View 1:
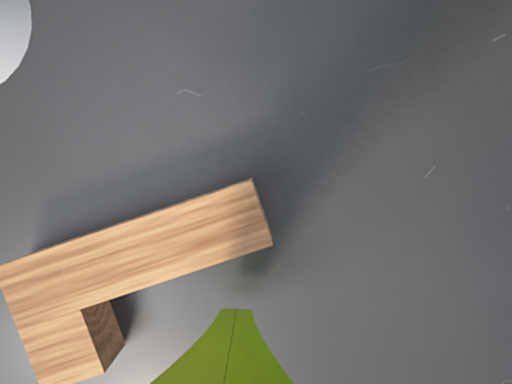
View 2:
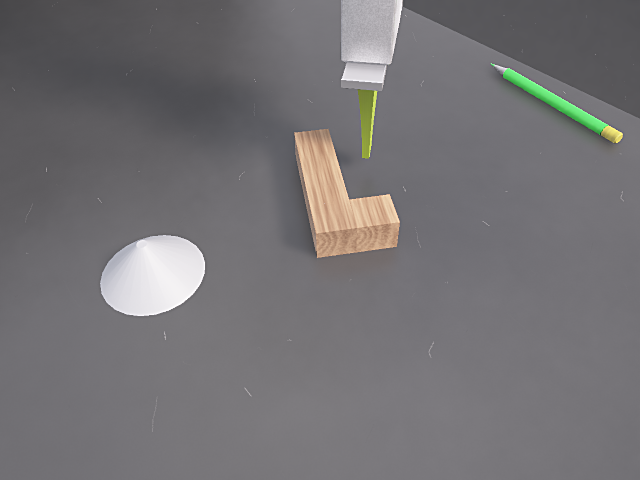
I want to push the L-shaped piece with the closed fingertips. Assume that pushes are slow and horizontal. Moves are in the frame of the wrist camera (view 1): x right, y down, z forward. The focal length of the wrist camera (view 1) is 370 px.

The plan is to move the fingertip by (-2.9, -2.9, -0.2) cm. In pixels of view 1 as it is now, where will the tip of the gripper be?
(165, 243)

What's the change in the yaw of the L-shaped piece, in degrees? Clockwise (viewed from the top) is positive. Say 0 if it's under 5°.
-18

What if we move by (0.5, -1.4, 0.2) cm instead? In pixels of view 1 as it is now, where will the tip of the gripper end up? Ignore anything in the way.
(247, 278)

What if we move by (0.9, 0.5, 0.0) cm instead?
(259, 325)

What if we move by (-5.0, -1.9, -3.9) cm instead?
(68, 293)
